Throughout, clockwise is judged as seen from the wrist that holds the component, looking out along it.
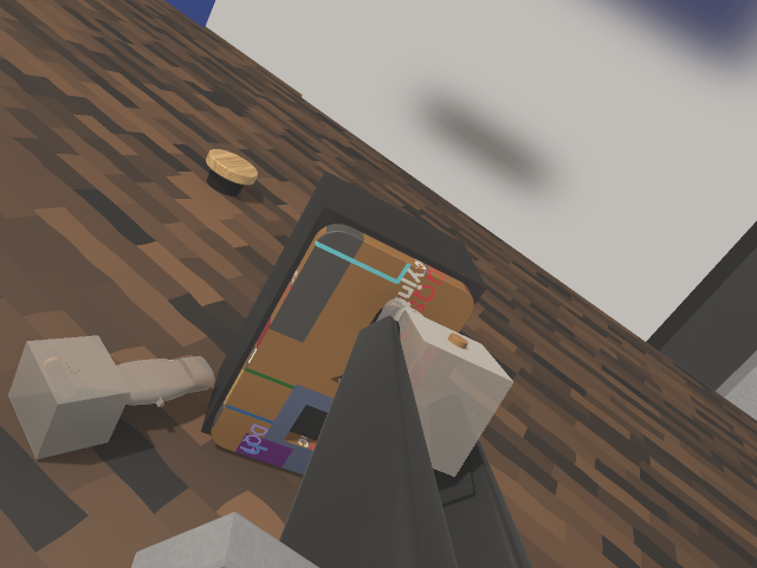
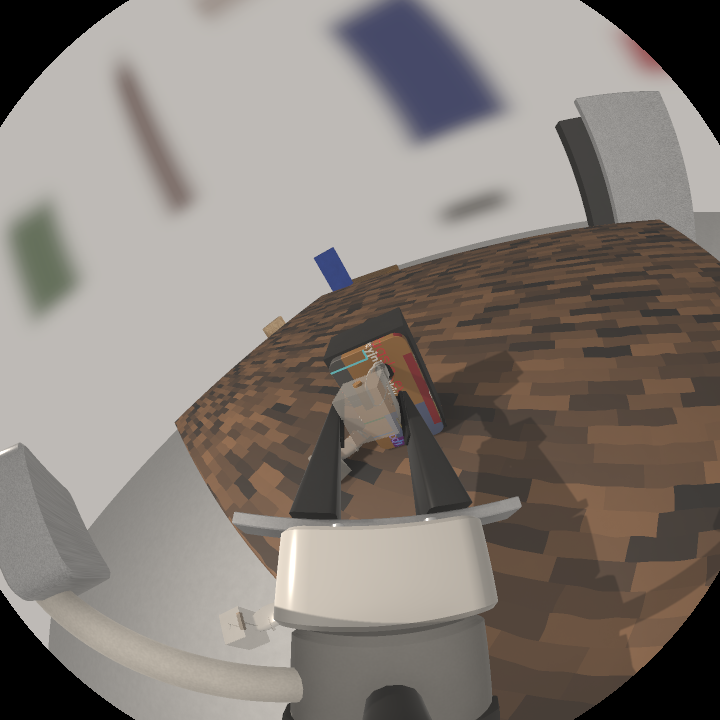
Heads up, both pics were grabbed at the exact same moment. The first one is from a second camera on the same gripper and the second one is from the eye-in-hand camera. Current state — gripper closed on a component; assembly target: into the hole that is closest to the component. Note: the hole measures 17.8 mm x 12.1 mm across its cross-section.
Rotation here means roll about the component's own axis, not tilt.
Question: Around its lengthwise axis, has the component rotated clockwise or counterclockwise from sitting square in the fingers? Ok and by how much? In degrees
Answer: 25.2 degrees counterclockwise
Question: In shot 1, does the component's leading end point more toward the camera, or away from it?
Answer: Away
